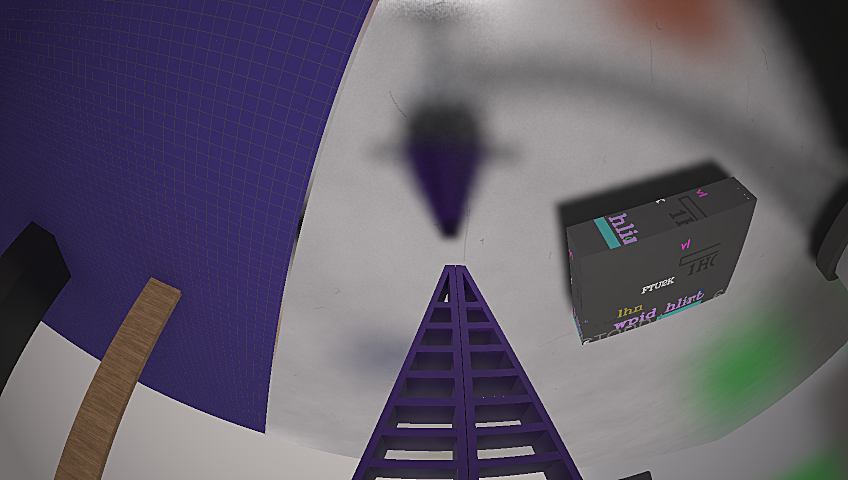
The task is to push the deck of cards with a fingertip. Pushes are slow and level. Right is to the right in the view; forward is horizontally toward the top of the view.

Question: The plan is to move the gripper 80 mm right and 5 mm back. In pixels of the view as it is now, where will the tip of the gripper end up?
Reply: (629, 281)

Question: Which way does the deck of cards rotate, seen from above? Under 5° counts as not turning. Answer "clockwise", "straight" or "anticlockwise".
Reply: straight

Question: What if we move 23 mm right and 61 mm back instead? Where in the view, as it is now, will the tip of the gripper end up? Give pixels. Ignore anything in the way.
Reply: (490, 356)
